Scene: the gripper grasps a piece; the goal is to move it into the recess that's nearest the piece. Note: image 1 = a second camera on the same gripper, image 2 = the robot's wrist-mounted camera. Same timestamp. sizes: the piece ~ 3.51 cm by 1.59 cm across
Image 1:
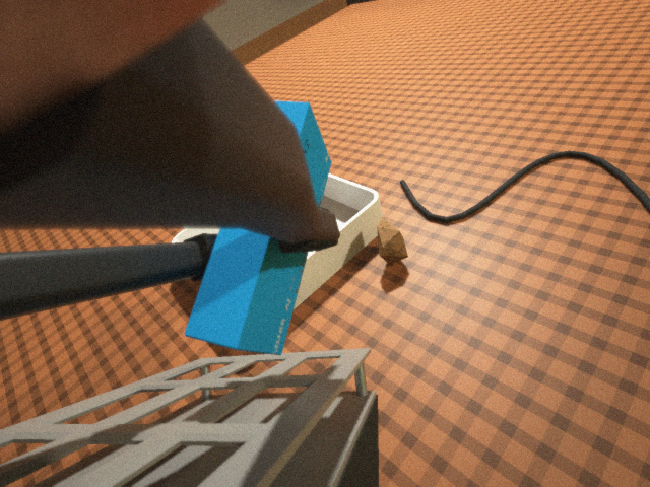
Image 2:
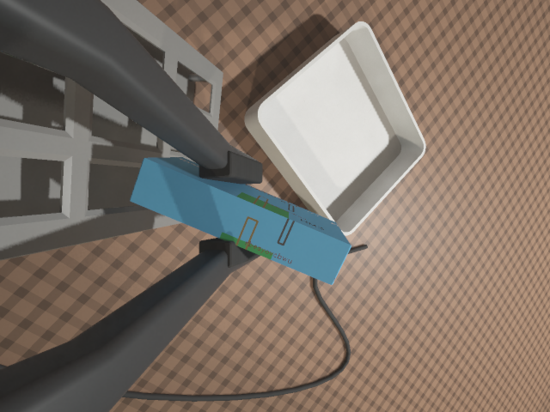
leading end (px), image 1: [238, 347]
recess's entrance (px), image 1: [265, 397]
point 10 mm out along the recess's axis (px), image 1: [262, 363]
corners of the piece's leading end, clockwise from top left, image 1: [185, 336], [240, 345], [279, 355], [235, 349]
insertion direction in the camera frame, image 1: [0.11, 0.99, -0.13]
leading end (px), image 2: [158, 175]
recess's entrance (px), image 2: [128, 187]
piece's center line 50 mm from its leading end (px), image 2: [274, 224]
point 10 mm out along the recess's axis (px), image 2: [148, 190]
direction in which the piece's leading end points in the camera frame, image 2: [-0.92, -0.39, -0.03]
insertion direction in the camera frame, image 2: [-0.96, -0.14, 0.25]
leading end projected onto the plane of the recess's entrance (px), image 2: [126, 171]
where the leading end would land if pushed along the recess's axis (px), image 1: [242, 400]
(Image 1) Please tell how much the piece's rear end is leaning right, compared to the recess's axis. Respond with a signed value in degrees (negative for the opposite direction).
21
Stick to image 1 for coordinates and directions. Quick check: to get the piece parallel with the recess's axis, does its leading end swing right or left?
right
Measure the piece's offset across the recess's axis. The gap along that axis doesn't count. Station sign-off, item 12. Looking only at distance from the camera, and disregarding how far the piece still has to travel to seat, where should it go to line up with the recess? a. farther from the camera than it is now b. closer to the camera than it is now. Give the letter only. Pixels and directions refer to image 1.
b
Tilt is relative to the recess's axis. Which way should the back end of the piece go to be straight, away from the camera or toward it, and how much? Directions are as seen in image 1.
Toward the camera, 5 degrees.
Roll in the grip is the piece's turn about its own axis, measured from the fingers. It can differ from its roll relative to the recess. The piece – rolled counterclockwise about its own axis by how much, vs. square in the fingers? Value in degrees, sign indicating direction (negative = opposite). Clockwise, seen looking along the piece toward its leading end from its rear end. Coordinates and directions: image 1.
11
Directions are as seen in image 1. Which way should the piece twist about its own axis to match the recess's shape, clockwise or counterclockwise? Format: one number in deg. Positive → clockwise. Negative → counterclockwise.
2
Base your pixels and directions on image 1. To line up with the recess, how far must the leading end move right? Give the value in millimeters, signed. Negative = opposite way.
7
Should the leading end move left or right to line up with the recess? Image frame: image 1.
right
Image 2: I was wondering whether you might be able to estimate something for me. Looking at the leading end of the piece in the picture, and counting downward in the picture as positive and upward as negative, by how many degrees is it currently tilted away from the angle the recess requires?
-15°
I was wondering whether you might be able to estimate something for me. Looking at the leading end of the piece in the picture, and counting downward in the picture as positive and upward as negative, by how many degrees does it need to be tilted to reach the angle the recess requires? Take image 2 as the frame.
+15°
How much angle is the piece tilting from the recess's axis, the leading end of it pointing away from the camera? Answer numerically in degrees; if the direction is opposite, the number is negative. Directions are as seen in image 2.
-16
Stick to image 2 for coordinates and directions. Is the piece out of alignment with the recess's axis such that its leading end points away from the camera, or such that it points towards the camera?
towards
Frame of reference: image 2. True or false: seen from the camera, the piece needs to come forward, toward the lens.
False
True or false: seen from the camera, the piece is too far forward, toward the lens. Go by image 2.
True
